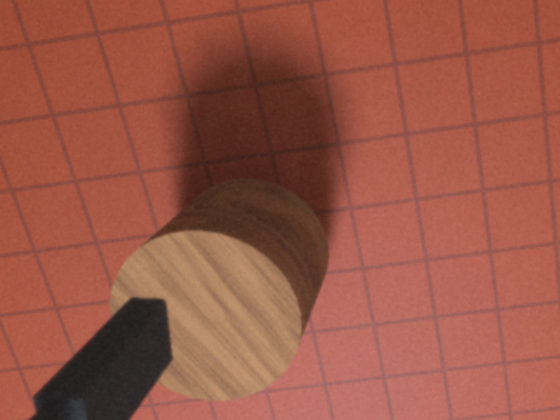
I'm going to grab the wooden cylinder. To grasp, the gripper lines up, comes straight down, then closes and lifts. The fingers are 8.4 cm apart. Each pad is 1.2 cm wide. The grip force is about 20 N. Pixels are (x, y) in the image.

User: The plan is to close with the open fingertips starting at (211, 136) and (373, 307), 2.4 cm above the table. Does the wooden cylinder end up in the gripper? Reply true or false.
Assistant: false
